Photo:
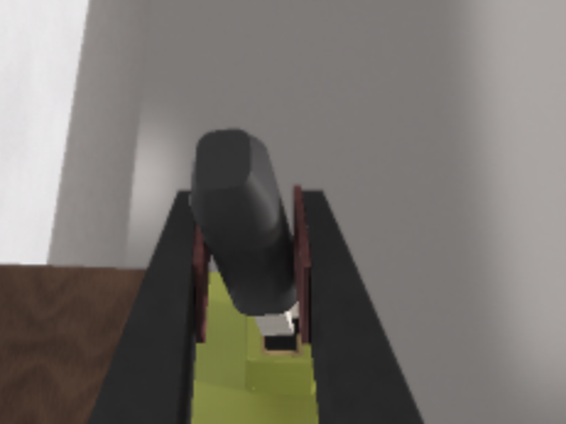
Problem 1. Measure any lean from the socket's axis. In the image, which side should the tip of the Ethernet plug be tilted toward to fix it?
Left
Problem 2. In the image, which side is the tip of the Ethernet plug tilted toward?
Right
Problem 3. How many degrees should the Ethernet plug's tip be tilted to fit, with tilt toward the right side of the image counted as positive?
-10°
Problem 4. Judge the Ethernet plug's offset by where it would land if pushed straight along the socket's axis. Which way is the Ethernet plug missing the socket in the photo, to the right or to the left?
It's missing it to the left.
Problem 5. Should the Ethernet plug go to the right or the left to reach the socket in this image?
The right
